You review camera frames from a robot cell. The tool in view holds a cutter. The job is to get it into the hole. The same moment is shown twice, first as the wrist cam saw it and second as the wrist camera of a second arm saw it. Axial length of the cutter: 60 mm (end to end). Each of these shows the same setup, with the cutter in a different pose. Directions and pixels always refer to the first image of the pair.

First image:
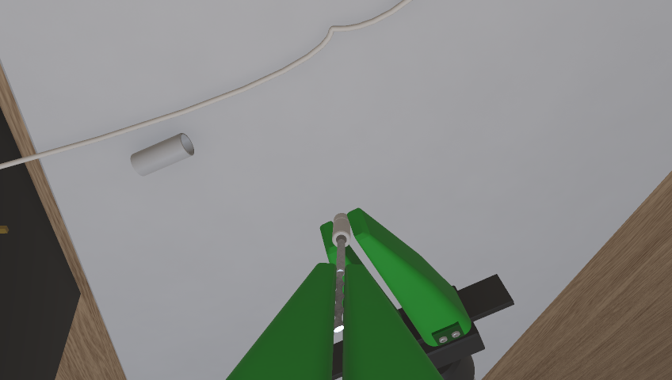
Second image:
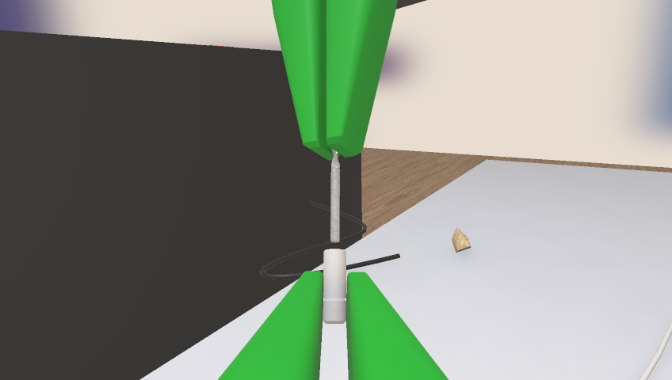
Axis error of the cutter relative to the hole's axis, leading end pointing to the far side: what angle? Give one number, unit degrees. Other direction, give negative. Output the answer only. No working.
0
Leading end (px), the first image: (341, 242)
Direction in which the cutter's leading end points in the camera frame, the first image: [0.02, -0.27, 0.96]

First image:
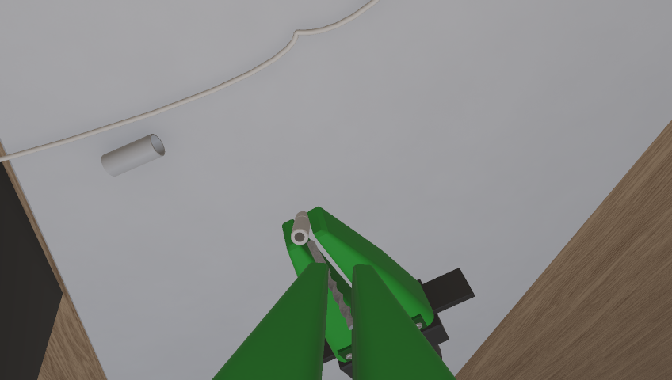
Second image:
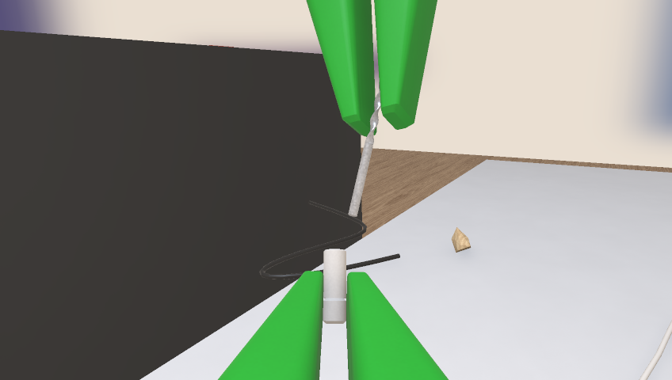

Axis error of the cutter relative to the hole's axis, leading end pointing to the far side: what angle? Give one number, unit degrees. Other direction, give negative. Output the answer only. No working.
+3
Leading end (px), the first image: (311, 243)
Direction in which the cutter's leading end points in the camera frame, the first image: [-0.25, -0.26, 0.93]

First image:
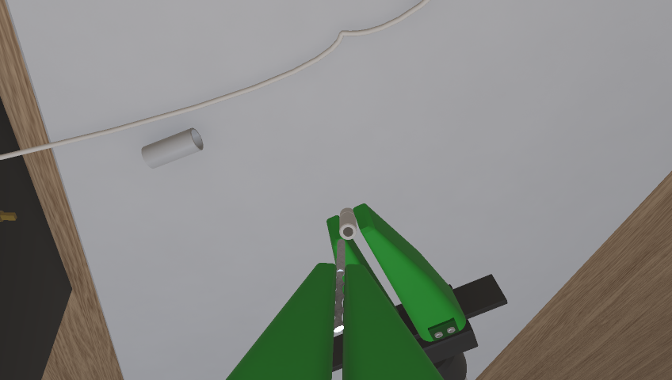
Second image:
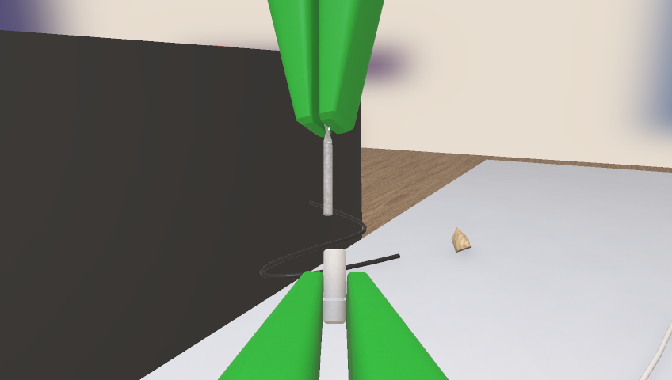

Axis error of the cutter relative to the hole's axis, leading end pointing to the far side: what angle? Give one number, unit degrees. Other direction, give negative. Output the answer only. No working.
-1
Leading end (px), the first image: (341, 242)
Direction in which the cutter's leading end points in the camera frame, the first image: [0.02, -0.27, 0.96]

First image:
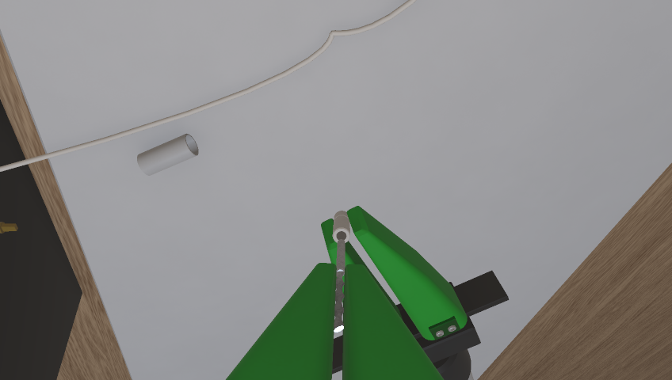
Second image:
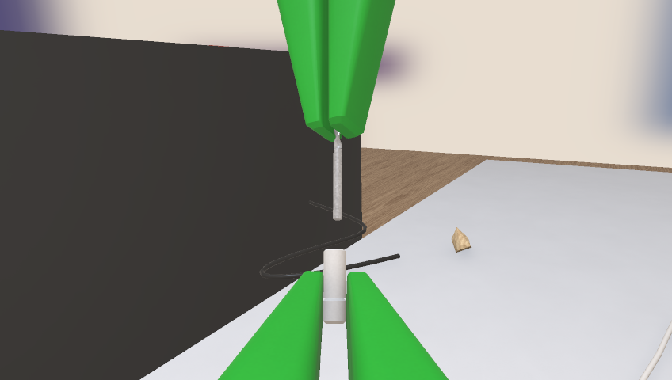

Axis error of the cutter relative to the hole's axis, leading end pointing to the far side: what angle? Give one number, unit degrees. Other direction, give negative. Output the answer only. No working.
0
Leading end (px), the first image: (341, 242)
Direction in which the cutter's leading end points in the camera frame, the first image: [0.02, -0.27, 0.96]
